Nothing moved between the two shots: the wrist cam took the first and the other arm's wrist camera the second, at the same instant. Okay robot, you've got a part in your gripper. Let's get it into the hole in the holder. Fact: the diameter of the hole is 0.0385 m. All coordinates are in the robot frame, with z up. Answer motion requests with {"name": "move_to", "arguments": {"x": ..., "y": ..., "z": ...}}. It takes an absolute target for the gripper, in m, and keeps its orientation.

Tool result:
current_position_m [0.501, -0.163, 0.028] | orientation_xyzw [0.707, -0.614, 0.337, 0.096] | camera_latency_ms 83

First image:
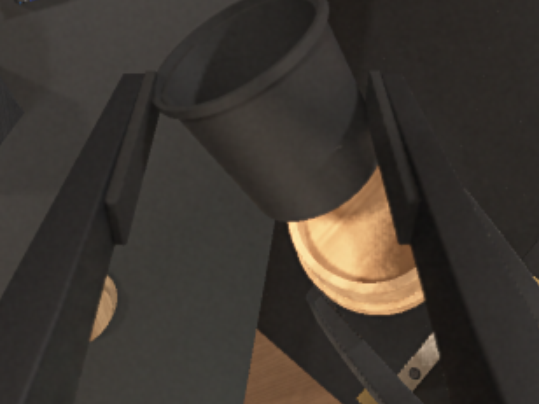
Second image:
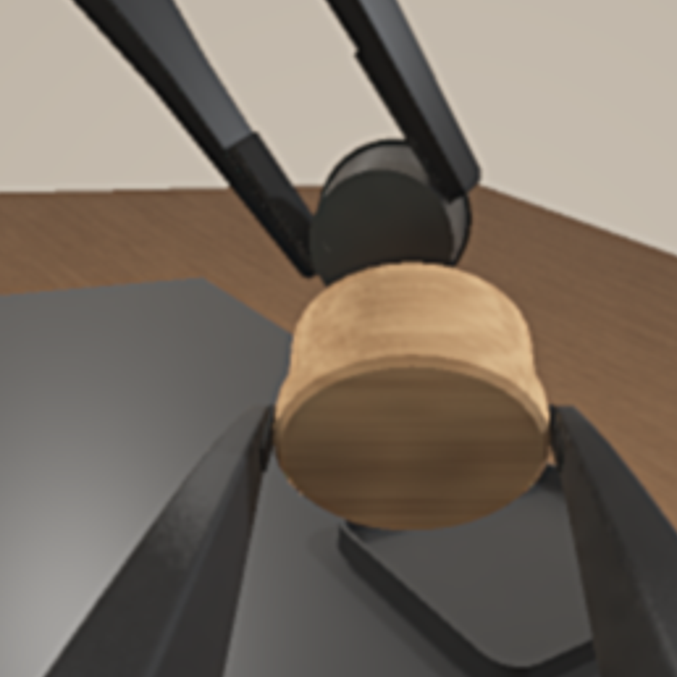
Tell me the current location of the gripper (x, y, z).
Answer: [0.501, -0.163, 0.028]
